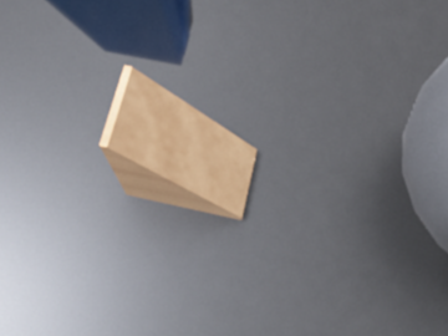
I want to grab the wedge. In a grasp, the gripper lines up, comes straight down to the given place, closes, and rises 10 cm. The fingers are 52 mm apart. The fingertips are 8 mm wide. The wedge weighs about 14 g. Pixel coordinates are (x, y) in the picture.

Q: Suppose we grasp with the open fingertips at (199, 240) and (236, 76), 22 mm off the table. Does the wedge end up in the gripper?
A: No.
